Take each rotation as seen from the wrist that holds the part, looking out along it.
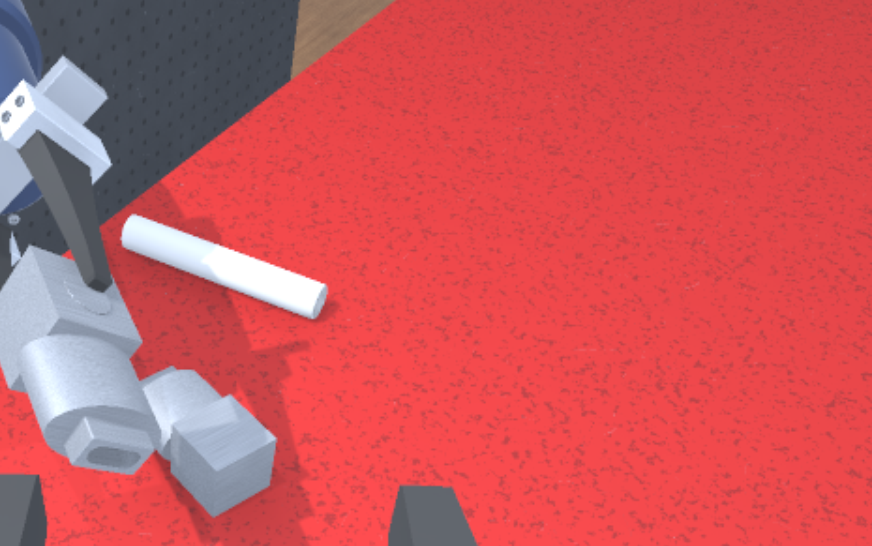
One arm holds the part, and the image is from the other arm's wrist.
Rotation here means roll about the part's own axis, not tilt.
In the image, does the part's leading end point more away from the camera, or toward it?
toward

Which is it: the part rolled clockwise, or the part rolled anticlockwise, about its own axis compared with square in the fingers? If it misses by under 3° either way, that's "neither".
clockwise
